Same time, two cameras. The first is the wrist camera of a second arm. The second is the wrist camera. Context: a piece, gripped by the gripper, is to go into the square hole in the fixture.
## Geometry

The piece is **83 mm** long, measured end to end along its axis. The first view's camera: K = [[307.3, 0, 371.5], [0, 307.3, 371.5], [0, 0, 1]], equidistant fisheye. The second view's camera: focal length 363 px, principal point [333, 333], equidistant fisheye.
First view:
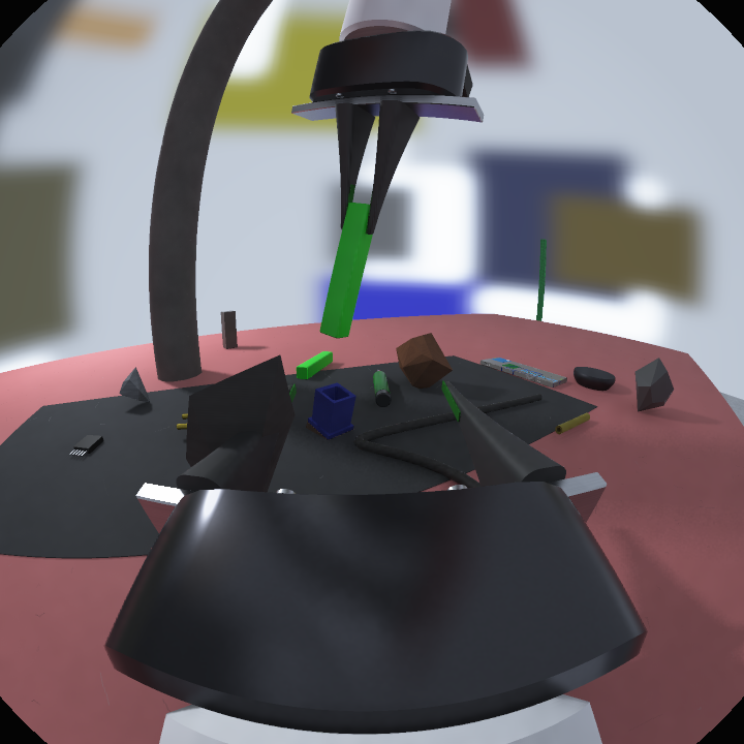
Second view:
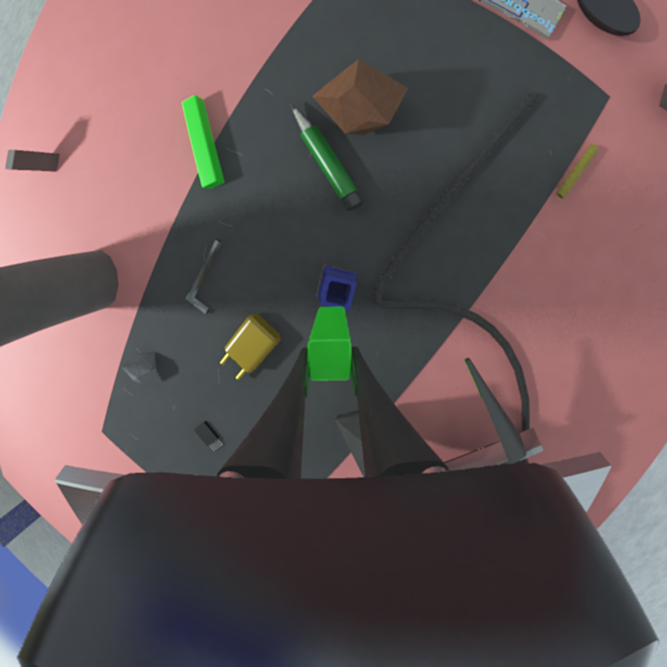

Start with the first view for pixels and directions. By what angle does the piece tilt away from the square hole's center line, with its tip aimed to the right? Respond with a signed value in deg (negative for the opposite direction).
-2.7
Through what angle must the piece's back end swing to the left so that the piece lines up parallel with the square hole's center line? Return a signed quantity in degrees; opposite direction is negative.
2.7
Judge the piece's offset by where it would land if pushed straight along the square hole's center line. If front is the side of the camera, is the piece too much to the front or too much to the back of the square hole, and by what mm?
Too much to the front, 1.7 mm.
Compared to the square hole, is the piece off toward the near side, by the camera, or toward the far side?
Toward the near side, 1.7 mm.
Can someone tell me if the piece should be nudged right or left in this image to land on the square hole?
It should be nudged right.
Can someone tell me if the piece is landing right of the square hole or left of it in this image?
It's landing left of it.
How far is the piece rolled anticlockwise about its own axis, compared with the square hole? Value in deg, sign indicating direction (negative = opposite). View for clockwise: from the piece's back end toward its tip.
14.6
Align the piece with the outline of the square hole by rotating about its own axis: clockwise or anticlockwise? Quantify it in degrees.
14.6 deg clockwise
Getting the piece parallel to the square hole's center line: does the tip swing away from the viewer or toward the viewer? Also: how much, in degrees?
6.8 deg away
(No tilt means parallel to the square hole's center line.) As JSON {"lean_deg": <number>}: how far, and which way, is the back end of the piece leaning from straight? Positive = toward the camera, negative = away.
{"lean_deg": -6.8}
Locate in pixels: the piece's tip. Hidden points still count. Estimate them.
[334, 334]
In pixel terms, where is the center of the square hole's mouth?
[335, 392]
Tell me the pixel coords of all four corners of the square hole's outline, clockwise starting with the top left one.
[321, 389], [337, 385], [350, 394], [334, 400]
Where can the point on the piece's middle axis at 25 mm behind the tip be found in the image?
[342, 296]
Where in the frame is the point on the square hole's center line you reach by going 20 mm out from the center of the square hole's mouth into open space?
[339, 367]
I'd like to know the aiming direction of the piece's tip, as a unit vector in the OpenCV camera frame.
[-0.23, 0.92, 0.31]
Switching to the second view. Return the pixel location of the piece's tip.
[331, 319]
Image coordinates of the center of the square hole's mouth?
[338, 293]
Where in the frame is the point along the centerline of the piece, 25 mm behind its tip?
[331, 328]
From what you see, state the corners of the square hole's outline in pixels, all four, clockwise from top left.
[330, 280], [351, 285], [346, 306], [324, 301]
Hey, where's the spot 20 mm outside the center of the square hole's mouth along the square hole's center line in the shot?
[339, 300]
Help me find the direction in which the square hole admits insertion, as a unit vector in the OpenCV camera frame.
[-0.02, -0.33, 0.95]
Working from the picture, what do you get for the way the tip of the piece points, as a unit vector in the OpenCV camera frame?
[0.00, -0.21, 0.98]
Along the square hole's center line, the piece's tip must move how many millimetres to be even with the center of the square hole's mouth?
42.8 mm
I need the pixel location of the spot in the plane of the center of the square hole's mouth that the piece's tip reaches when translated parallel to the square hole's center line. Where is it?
[330, 301]
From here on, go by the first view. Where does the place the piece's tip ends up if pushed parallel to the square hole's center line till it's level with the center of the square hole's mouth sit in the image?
[325, 392]
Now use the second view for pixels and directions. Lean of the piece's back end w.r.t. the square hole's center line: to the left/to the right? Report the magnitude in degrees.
1.4 deg left
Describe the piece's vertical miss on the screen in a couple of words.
Too far down
